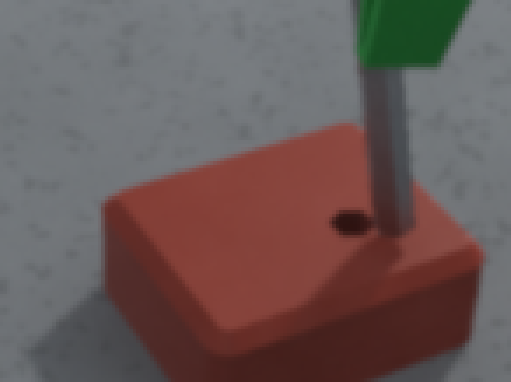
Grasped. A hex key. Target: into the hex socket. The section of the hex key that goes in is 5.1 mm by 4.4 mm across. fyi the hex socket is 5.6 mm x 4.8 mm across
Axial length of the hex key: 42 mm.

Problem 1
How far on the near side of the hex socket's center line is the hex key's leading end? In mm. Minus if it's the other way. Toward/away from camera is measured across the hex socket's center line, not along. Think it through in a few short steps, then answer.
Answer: Tip at [394, 225], hex socket at [352, 223]
Gap along the axis ≈ 1.7 mm
Pushed straight in, it lands at [393, 237]
Its miss has a component of 9.6 px to the near side
Scale that way ≈ 5.45 px/mm
Offset = 9.6 / 5.45 = 1.8 mm
=> 1.8

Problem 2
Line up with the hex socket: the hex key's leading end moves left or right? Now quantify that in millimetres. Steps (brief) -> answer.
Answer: Tip at [394, 225], hex socket at [352, 223]
Gap along the axis ≈ 1.7 mm
Pushed straight in, it lands at [393, 237]
Its miss has a component of 42.1 px right
Scale that way ≈ 8.61 px/mm
Offset = 42.1 / 8.61 = 4.9 mm
=> 4.9 mm left

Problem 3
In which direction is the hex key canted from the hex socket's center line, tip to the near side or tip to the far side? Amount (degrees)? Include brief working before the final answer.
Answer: If it were straight, the hex key would be seen about 51° from end-on
It's seen about 45° from end-on
Its tail end leans 51 - 45 = 6° to the near side, so its tip points to the far side
=> 6 deg to the far side

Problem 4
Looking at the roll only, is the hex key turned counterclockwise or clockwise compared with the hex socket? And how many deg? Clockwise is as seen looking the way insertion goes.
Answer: Hard to tell from this view: probably between 29 deg clockwise and 1 deg counterclockwise. I'd look again from closer, or from another side.
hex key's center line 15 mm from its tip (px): [385, 128]
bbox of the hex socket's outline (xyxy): [330, 209, 375, 236]
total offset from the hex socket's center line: 5.2 mm
